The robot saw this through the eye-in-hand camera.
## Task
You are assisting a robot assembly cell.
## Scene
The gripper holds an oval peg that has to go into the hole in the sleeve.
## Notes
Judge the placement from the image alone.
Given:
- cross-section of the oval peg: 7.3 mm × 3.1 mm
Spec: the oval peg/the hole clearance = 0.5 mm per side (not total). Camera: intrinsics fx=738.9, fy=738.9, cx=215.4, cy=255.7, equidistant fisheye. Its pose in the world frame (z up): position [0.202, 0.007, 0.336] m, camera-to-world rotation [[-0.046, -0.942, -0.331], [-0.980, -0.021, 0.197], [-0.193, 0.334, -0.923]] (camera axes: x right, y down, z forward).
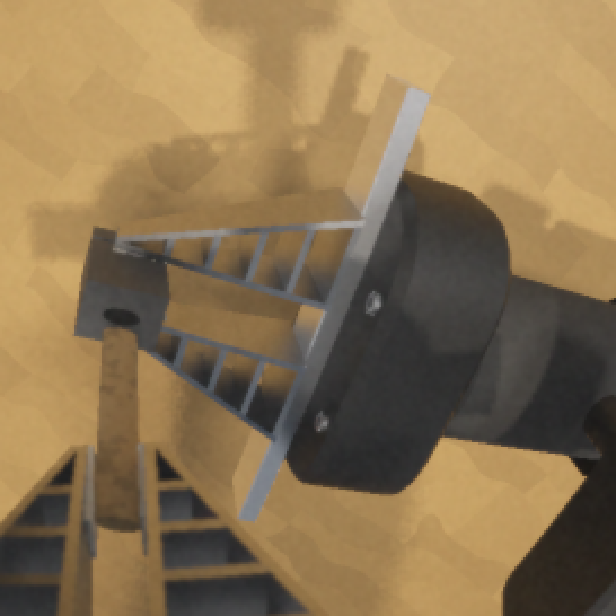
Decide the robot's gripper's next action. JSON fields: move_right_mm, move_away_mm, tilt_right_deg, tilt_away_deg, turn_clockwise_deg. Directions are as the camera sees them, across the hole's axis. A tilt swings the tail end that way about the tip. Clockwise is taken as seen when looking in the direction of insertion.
{"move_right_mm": 0.2, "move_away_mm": -0.2, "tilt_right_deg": 0, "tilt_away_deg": 0, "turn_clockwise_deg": 0}
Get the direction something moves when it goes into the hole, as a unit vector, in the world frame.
[0.09, 0.29, -0.95]
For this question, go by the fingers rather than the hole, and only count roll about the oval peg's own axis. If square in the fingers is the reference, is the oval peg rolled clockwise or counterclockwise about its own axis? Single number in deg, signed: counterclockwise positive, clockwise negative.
-17
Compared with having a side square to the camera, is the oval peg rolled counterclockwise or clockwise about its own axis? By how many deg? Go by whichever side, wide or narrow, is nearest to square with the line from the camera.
12° clockwise
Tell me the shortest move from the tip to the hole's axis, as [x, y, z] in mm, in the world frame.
[0.1, -0.2, -0.1]
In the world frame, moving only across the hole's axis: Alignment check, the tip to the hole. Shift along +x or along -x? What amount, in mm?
0.1 mm +x
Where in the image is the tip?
(120, 334)
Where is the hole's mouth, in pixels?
(121, 317)
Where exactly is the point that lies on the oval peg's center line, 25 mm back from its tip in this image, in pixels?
(118, 404)
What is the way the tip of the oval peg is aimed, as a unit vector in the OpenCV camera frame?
[-0.10, -0.41, 0.90]
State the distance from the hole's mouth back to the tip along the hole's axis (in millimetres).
7.4
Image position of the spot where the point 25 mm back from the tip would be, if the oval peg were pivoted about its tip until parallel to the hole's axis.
(119, 403)
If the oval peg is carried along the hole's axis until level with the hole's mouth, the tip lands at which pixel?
(120, 317)
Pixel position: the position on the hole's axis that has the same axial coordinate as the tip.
(121, 334)
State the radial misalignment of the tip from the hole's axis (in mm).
0.3
